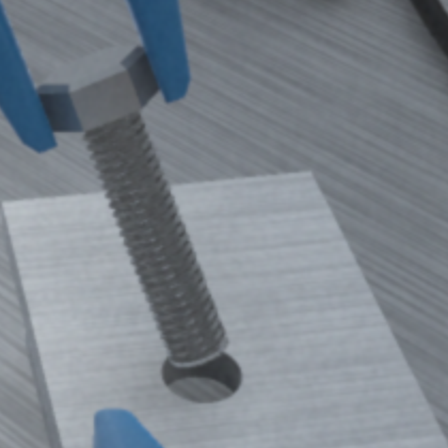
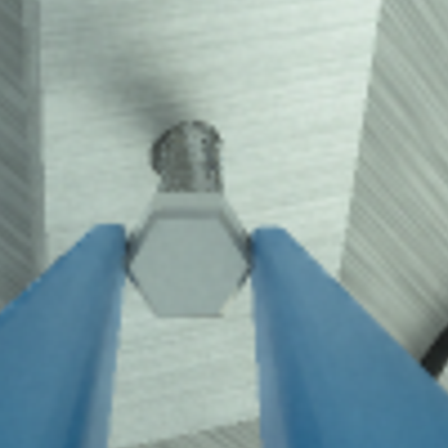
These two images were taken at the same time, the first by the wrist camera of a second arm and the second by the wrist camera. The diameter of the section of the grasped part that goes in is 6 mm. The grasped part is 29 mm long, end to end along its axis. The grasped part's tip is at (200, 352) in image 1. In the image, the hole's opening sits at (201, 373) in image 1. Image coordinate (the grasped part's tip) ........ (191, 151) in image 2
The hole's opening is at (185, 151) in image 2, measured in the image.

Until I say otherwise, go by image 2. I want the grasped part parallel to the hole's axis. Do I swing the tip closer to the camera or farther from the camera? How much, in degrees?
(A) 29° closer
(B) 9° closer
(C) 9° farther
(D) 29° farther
A
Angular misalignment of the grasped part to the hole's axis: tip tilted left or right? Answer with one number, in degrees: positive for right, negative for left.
8
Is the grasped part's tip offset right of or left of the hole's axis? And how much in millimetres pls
Right, 0.5 mm
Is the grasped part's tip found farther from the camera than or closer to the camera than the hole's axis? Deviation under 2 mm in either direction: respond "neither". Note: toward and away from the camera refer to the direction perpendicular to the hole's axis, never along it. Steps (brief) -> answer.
Image 2: tip at (191, 151), hole at (185, 151)
Image 1: tip at (200, 352), hole at (201, 373)
Let g be the gap along the axis, d the offset away from image 2's camera, and s the offset to the right in image 2
s ≈ 0.5 mm
In image 2 it looks 0.3 mm out along the axis: 0.71 g + 0.7 d = 0.3
In image 1 it looks 1.9 mm out along the axis: 0.72 g - 0.54 d + 0.44 s = 1.9
Solving: g = 1.5 mm, d = -1.1 mm
So: neither
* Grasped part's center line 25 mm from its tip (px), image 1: (105, 107)
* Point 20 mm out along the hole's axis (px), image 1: (216, 204)
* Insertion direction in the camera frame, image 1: [0.00, 0.82, 0.57]
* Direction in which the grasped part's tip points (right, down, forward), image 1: [0.36, 0.91, 0.21]
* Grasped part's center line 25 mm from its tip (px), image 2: (189, 247)
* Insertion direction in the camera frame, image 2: [-0.30, -0.54, 0.79]
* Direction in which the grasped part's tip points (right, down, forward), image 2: [0.02, -0.18, 0.98]
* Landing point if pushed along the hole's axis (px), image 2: (186, 141)
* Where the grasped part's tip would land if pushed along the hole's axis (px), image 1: (199, 364)
